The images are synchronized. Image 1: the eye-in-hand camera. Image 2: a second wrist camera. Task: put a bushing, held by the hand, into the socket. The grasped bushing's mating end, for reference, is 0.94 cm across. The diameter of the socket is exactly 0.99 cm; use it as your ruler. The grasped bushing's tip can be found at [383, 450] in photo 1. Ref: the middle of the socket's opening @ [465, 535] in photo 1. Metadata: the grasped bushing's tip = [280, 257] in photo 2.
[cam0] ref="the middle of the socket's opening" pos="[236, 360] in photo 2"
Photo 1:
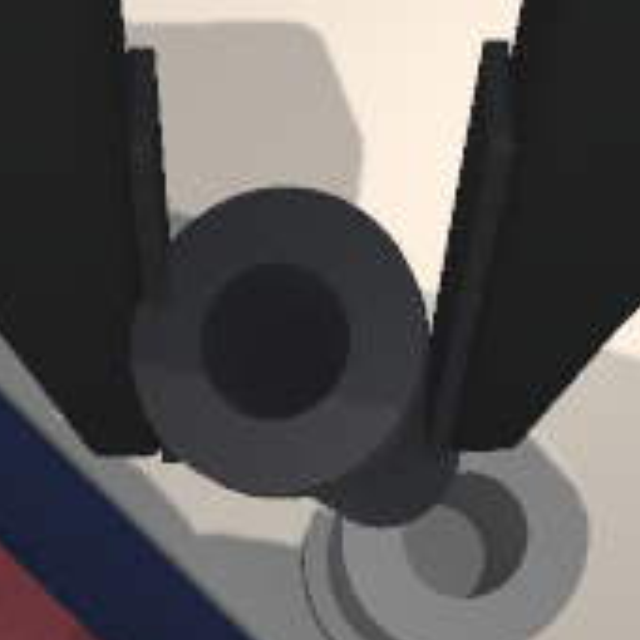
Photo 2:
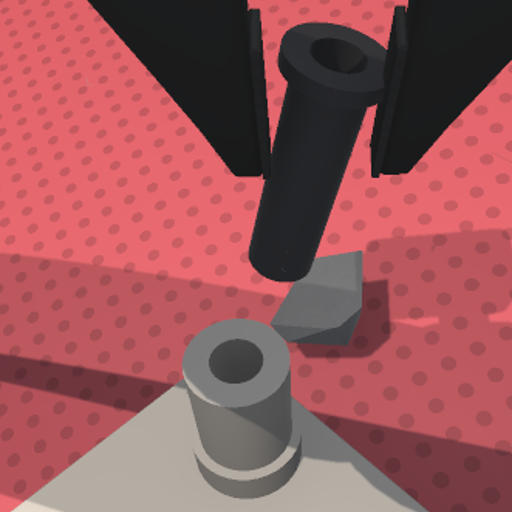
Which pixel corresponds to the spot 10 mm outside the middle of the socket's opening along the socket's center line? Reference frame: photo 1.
[483, 522]

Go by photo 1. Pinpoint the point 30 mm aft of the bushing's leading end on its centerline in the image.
[283, 350]

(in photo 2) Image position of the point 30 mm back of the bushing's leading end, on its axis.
[335, 70]

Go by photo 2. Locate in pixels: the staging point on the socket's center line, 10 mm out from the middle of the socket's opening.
[231, 327]

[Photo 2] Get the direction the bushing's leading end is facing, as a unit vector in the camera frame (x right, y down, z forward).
[-0.21, 0.58, 0.79]

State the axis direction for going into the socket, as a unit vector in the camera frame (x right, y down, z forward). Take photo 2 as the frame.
[0.02, 0.60, 0.80]

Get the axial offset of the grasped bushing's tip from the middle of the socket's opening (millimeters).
29.4 mm

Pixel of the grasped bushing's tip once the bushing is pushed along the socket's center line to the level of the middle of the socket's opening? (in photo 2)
[285, 372]

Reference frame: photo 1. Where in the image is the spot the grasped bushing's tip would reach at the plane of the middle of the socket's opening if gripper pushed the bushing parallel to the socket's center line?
[352, 503]

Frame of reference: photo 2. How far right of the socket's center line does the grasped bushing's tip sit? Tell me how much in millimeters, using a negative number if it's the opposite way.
+8.6

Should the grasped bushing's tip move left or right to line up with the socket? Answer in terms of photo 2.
left

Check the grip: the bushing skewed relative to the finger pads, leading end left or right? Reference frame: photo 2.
left

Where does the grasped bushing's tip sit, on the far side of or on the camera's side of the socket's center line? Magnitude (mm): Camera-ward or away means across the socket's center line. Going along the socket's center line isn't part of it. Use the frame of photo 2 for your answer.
camera's side, 3.5 mm

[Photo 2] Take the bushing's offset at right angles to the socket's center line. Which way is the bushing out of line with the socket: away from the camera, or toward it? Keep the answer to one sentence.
It is out of line toward the camera.

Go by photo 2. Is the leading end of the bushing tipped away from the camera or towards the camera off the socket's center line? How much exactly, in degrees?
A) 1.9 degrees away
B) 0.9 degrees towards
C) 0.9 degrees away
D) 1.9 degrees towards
A

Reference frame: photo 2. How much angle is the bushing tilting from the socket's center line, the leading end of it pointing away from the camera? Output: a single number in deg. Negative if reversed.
+1.9

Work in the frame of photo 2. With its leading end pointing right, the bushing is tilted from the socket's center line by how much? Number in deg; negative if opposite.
-13.0

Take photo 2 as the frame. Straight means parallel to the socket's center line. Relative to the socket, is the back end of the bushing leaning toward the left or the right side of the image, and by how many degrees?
Toward the right side, 13.0 degrees

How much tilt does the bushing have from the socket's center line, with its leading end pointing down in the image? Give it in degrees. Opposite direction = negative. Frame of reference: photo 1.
+0.4
